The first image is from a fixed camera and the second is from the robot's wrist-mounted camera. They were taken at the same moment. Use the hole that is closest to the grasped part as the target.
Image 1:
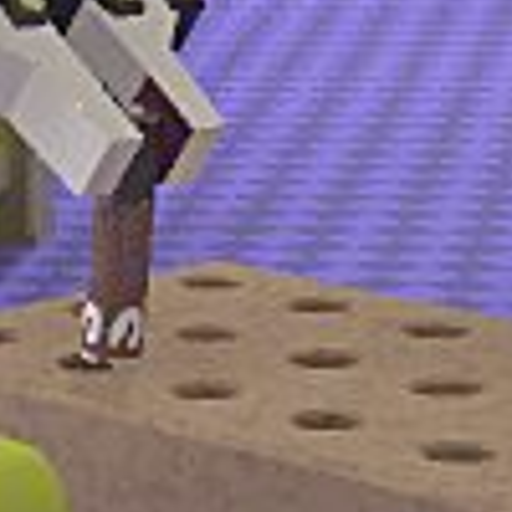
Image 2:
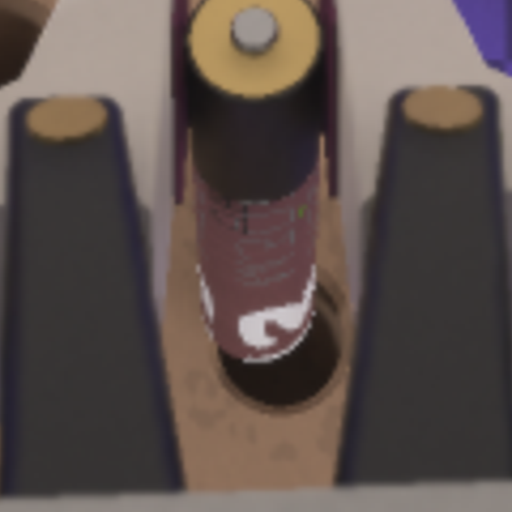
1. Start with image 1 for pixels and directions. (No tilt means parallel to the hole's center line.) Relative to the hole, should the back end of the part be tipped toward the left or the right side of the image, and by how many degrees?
Toward the left side, 6 degrees

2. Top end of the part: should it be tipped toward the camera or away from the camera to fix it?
away

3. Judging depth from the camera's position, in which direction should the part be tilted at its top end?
Away from the camera's position

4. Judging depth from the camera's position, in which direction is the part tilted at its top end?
Toward the camera's position

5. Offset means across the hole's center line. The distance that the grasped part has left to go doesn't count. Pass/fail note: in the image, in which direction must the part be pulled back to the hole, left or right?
Left
